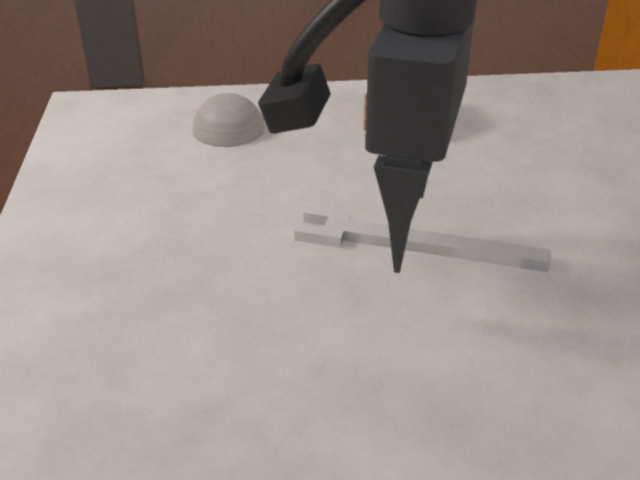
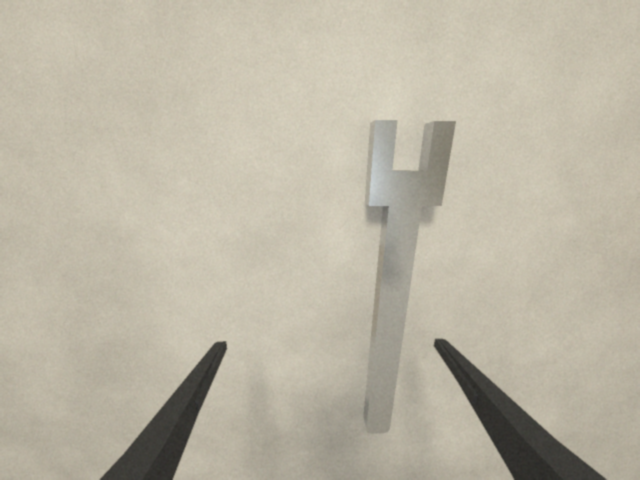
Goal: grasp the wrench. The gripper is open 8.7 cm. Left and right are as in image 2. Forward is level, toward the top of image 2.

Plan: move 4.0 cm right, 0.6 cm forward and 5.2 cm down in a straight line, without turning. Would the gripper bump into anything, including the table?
Yes
